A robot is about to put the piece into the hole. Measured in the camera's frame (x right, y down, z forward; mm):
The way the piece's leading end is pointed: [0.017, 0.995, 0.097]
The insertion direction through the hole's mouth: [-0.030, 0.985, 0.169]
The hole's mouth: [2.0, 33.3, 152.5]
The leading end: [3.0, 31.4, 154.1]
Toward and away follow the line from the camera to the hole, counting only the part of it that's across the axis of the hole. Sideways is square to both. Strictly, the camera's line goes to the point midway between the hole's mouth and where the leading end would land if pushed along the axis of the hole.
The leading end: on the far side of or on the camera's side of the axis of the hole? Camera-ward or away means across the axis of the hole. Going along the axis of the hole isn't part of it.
far side

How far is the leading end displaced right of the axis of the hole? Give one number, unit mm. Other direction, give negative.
1

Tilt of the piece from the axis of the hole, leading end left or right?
right

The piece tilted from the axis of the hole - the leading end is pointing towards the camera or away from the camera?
towards
